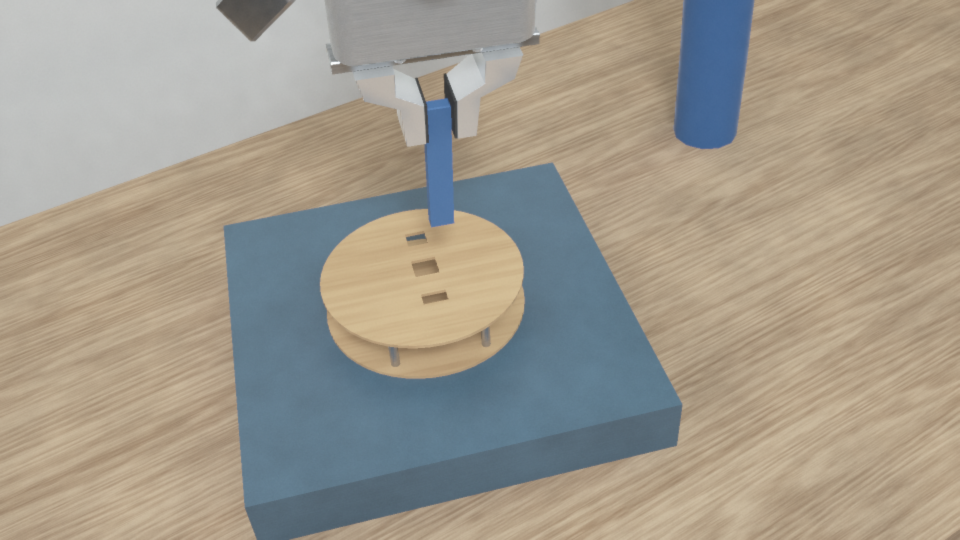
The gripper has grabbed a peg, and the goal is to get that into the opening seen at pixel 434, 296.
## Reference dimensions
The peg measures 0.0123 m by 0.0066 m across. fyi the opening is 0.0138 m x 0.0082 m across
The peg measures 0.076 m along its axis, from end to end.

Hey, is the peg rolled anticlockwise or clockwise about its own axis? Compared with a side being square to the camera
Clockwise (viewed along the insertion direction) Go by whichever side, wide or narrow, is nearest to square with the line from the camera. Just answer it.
anticlockwise
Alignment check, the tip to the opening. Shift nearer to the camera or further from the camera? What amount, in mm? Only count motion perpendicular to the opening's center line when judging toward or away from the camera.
nearer, 9 mm
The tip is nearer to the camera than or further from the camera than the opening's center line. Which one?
further
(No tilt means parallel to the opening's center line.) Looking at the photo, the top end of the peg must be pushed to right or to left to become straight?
left
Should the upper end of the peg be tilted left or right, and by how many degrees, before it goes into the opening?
Left, 2 degrees
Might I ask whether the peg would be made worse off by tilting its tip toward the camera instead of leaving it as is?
No
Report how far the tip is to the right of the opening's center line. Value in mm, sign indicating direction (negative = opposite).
+8
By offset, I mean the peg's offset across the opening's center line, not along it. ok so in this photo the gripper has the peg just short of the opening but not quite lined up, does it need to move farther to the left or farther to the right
farther to the left
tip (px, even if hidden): (441, 221)
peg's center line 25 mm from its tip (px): (439, 186)
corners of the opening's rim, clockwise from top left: (420, 294), (445, 289), (448, 299), (423, 304)
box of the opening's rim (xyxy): [420, 289, 448, 304]
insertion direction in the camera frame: [0.05, 0.74, 0.67]
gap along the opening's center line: 44 mm
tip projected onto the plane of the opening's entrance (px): (447, 284)
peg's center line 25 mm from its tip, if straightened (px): (437, 183)
